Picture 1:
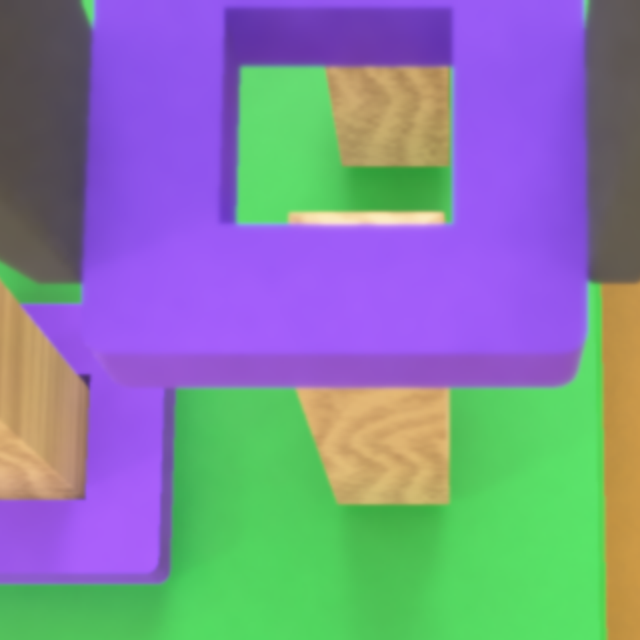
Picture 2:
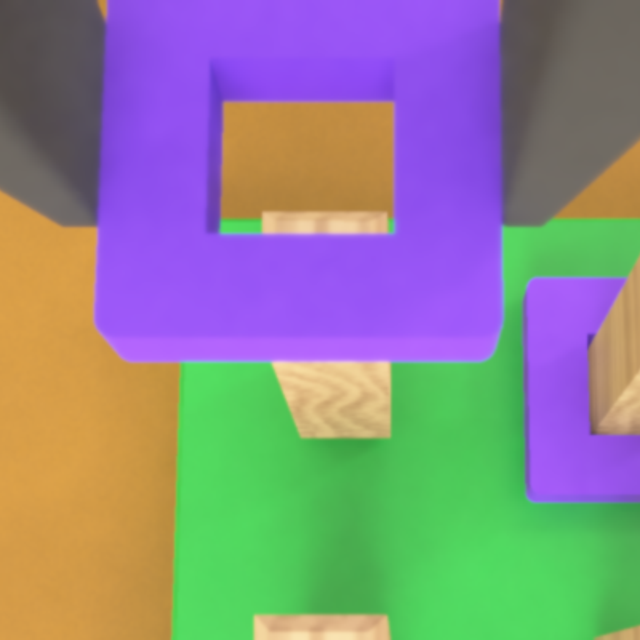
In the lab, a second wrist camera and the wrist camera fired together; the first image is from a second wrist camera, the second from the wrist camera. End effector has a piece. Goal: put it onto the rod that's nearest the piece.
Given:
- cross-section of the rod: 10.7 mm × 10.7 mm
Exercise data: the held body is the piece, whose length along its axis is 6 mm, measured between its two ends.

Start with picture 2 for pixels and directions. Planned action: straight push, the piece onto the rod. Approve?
Yes. It's lined up and straight, so guide it straight on.
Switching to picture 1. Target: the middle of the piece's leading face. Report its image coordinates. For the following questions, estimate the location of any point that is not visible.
(346, 167)
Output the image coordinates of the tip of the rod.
(364, 279)
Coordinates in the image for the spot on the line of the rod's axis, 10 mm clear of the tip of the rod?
(354, 219)
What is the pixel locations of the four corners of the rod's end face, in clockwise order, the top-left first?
(307, 223), (423, 223), (423, 335), (305, 335)
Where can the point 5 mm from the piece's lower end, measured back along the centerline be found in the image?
(339, 126)
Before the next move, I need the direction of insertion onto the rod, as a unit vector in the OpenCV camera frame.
[0.00, 0.16, 0.99]
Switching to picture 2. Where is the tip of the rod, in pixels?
(323, 266)
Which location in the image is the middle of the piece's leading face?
(308, 182)
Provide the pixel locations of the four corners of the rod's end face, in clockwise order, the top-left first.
(277, 221), (370, 221), (370, 311), (275, 311)
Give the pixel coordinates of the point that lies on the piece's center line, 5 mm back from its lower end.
(302, 152)
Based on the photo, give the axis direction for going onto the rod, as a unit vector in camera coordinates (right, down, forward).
[0.00, 0.17, 0.99]
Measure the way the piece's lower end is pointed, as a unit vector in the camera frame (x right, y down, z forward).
[0.00, 0.16, 0.99]
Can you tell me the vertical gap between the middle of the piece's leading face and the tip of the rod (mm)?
17.3
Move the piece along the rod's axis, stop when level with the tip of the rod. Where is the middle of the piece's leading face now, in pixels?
(323, 266)
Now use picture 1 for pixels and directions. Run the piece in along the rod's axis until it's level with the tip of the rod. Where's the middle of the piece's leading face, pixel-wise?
(365, 278)
